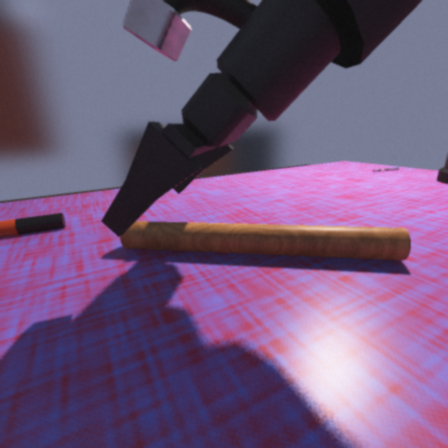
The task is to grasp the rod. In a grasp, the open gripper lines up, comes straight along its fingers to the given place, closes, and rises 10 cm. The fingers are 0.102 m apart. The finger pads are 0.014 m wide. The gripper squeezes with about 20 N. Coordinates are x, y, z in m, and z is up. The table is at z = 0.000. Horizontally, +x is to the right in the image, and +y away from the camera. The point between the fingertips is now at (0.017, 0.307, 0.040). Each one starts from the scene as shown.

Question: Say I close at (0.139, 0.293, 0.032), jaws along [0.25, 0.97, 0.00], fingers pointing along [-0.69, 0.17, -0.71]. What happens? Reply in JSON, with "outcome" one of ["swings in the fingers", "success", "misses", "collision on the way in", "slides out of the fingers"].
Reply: {"outcome": "misses"}

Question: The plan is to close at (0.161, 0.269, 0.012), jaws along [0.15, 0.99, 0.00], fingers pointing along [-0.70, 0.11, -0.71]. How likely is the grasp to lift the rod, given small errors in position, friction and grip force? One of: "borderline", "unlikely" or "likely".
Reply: likely

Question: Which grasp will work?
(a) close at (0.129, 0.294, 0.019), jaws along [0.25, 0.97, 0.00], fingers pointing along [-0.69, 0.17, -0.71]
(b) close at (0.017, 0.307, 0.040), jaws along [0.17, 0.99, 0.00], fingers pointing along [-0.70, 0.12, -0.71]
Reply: (a)

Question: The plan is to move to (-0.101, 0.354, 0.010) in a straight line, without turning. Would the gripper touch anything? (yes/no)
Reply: no

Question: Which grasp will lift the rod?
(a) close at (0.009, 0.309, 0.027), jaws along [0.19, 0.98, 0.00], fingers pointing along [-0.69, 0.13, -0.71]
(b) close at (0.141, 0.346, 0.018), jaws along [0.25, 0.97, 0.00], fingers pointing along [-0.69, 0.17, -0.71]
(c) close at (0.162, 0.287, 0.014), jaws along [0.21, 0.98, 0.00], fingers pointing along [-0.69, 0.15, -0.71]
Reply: (c)

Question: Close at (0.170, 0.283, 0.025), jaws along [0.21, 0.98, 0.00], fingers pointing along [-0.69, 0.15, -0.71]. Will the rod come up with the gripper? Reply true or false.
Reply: false

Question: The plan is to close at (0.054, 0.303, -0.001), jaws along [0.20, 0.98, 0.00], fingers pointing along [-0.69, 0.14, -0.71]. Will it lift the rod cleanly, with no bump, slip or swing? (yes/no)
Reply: no
